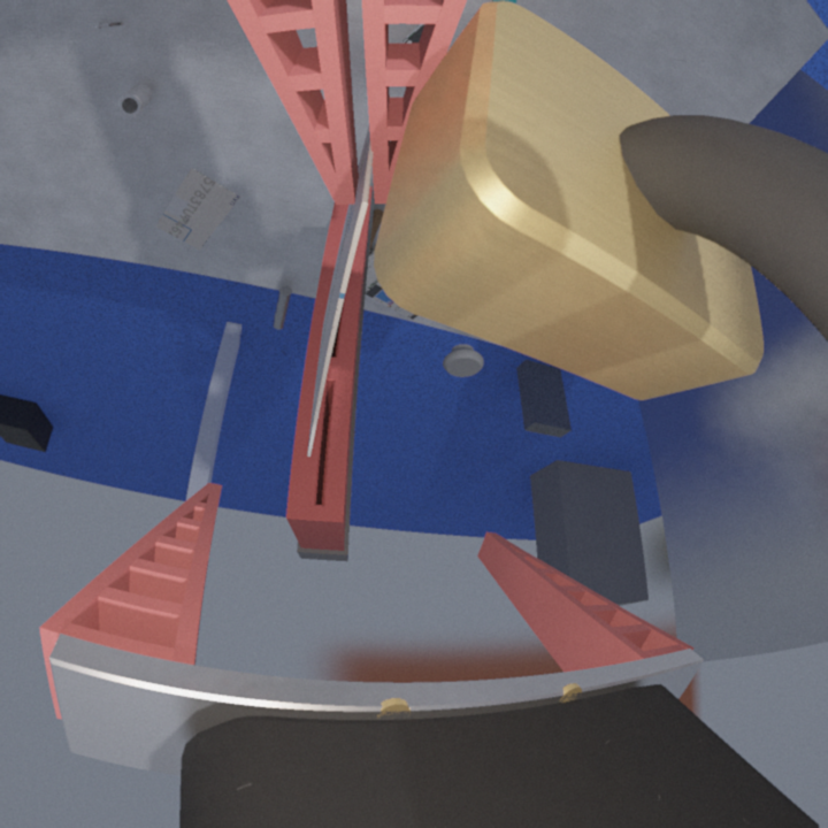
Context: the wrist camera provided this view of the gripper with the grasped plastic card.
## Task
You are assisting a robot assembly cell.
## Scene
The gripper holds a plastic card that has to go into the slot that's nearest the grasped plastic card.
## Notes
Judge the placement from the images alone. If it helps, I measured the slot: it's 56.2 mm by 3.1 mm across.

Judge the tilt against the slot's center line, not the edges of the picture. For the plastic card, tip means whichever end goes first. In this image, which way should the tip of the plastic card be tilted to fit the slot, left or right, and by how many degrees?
Right, 9 degrees

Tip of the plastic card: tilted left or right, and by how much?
Left by 9°

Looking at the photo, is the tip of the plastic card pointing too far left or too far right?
It's pointing too far left.

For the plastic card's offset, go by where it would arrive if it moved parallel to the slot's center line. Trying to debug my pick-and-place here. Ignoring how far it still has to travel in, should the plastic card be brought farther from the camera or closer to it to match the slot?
Closer

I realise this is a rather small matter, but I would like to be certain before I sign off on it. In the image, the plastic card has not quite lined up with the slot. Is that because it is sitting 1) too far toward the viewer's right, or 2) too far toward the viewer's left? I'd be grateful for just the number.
2

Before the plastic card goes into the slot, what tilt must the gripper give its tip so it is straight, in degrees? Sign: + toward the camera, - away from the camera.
-3°

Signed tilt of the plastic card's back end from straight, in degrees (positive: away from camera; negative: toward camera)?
+3°

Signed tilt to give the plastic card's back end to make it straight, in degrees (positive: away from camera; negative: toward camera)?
-3°
